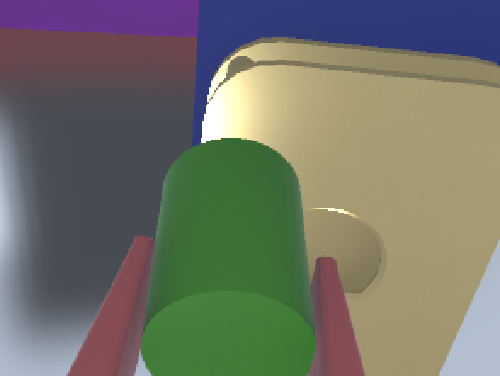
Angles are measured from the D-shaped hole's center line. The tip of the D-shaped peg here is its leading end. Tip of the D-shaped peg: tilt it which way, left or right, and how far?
2.8° to the right
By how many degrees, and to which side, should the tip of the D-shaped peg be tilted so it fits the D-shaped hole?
2.8° to the right
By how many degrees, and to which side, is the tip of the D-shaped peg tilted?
2.8° to the left
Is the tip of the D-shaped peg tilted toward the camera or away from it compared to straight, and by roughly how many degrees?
Toward the camera, 2.4°
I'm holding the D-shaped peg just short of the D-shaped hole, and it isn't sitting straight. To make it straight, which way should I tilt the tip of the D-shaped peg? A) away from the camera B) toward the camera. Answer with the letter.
A
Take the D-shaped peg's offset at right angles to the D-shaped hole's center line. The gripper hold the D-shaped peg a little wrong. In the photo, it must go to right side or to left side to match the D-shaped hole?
Right side
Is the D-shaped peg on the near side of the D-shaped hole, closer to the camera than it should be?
Yes
